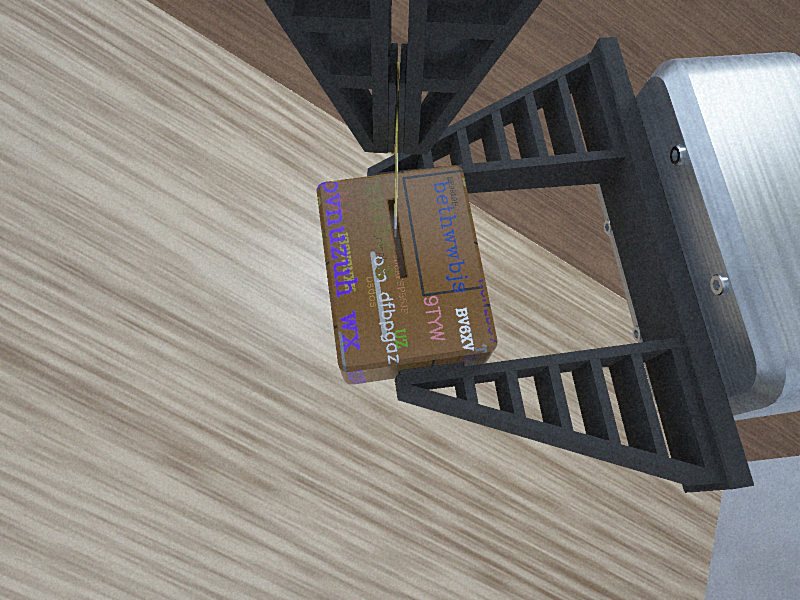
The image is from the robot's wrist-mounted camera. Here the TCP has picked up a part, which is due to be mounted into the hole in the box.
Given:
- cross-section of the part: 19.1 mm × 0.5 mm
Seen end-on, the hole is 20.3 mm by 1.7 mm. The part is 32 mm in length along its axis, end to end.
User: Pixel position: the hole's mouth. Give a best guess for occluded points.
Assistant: (397, 237)
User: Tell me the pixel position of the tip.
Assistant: (396, 196)
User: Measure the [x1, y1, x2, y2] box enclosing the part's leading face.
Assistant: [394, 158, 398, 235]
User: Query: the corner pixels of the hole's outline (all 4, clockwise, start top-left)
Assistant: (387, 199), (394, 198), (407, 276), (400, 277)
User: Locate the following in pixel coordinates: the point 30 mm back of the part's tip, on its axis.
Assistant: (397, 115)
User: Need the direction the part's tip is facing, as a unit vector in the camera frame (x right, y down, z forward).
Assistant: [-0.01, 0.31, 0.95]
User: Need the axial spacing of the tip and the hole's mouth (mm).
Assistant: 15.2 mm
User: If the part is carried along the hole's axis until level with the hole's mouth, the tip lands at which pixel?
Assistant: (395, 225)
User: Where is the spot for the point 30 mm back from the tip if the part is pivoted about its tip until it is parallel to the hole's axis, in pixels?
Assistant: (397, 115)
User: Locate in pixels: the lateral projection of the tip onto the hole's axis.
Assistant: (397, 209)
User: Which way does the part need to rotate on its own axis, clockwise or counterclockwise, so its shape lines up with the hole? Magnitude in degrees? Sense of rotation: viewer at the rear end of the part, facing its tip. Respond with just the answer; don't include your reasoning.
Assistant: counterclockwise, 9°
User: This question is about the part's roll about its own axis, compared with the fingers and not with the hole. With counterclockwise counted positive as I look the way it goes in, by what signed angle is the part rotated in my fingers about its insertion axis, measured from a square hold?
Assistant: 2°
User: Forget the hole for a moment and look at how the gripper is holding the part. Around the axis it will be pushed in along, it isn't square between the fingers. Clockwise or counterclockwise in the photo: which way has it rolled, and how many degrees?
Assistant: counterclockwise, 2 degrees
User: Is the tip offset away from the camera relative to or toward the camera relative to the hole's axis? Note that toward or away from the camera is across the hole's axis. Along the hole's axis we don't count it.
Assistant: away
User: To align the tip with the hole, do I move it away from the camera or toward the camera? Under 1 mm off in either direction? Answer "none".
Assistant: toward
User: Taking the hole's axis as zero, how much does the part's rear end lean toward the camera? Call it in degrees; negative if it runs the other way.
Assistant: 0
